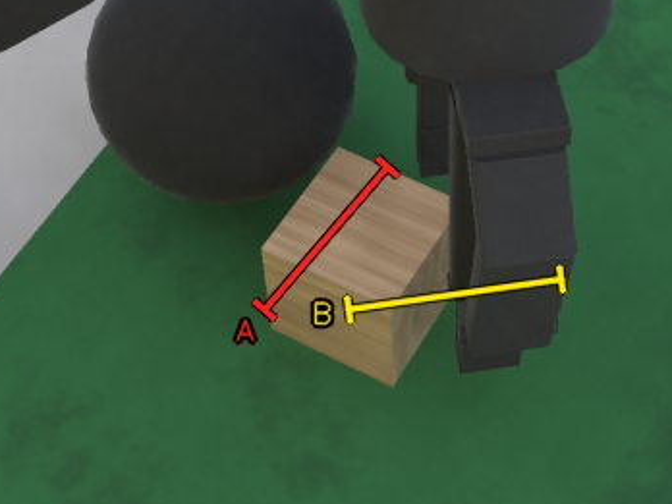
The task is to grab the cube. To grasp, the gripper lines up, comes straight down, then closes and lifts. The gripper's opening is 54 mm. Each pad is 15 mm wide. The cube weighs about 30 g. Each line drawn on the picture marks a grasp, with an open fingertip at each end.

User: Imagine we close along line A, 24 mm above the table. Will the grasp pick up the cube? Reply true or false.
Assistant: true
